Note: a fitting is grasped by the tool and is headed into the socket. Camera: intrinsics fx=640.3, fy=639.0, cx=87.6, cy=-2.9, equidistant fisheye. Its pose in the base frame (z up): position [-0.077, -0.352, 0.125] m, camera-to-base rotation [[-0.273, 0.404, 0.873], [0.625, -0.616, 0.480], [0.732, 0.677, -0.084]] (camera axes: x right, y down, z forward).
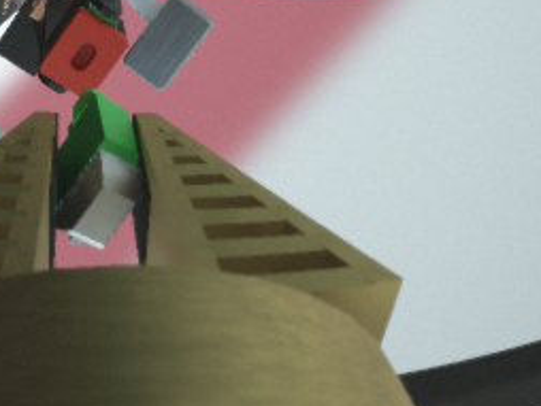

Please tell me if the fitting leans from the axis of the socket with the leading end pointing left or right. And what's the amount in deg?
Left, 3°
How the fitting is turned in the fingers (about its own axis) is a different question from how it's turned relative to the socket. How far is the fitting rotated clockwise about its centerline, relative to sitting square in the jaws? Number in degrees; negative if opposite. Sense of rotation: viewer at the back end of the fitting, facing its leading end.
30
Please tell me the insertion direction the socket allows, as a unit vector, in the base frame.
[0.76, 0.61, -0.25]
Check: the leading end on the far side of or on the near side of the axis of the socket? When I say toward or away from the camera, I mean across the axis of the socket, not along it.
Far side
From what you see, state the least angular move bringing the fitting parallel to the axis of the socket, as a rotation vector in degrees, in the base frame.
[2, -1, 3]
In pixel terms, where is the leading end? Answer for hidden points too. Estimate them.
(84, 103)
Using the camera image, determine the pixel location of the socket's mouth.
(83, 57)
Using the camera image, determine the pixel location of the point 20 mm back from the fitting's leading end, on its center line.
(90, 140)
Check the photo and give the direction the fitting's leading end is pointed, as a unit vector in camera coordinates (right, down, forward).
[-0.07, -0.22, 0.97]
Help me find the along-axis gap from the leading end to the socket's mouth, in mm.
27.3 mm
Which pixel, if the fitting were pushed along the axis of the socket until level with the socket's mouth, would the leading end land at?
(84, 63)
